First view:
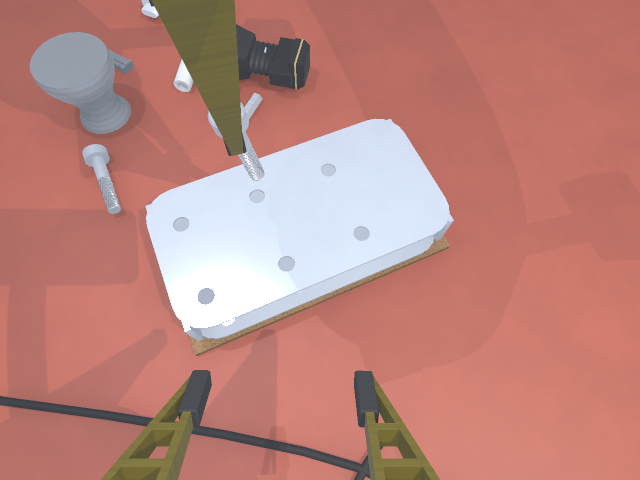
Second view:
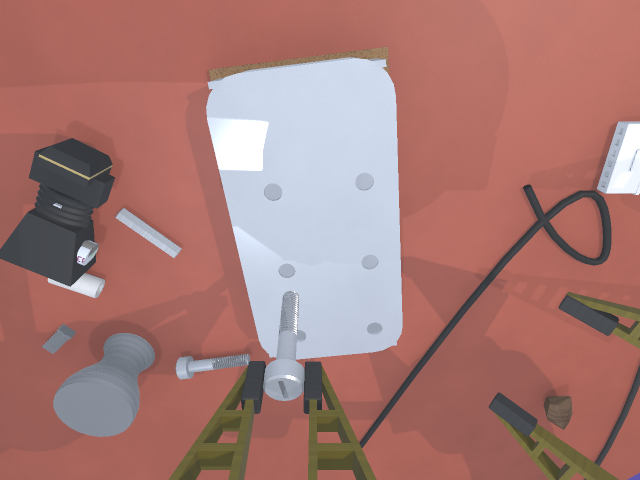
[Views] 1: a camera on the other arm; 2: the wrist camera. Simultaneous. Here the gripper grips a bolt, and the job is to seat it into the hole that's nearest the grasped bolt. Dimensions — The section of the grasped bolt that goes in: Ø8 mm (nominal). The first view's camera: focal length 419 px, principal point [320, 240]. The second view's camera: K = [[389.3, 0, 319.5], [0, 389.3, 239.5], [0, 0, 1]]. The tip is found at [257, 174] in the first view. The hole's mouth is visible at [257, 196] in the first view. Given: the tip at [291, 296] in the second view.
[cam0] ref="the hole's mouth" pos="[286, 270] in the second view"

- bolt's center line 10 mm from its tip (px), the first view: [252, 164]
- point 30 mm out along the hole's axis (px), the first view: [250, 167]
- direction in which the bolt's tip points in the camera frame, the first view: [0.12, 0.35, 0.93]
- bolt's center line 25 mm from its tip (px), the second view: [287, 336]
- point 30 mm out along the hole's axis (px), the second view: [282, 303]
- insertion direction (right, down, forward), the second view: [-0.01, -0.44, 0.90]
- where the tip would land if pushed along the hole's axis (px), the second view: [294, 266]
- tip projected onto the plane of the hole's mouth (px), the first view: [263, 200]

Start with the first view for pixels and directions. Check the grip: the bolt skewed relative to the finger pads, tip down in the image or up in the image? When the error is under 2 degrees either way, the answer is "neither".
neither

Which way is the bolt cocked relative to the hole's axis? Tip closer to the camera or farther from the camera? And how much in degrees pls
0 degrees

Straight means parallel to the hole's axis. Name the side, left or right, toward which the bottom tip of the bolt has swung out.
right

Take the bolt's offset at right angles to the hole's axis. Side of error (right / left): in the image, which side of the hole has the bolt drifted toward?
Right

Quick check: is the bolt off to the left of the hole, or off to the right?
It's off to the right.

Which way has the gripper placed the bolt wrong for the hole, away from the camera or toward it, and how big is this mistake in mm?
Toward the camera, 3.8 mm.

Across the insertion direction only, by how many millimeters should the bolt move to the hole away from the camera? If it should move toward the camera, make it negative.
+3.8 mm

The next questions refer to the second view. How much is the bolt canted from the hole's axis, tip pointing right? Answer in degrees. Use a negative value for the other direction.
-1
